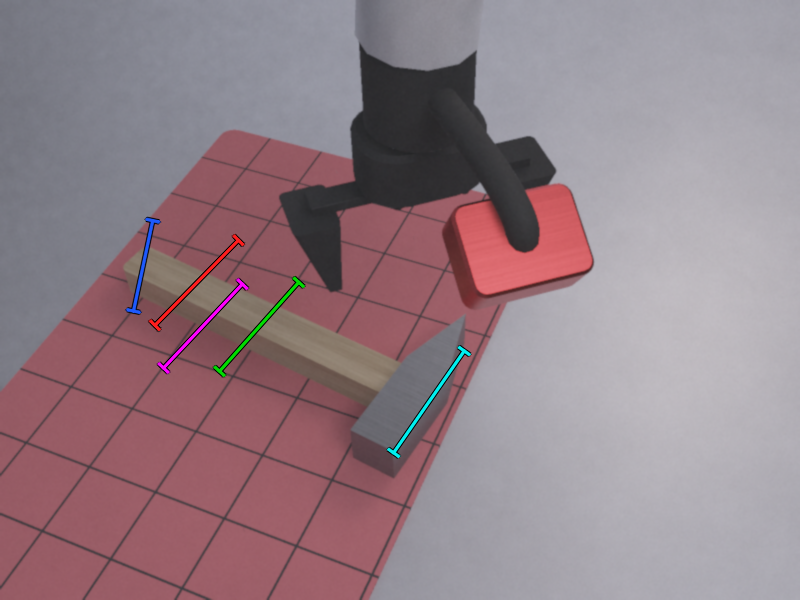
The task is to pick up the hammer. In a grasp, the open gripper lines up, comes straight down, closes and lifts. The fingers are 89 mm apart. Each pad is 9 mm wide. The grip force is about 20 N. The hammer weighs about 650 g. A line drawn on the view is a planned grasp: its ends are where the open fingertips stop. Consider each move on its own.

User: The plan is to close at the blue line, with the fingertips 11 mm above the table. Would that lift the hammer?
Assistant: No.

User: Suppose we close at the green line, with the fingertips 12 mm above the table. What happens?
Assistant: It swings in the fingers, since they grip too far from its center of mass.

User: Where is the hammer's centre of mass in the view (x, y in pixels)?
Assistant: (393, 391)
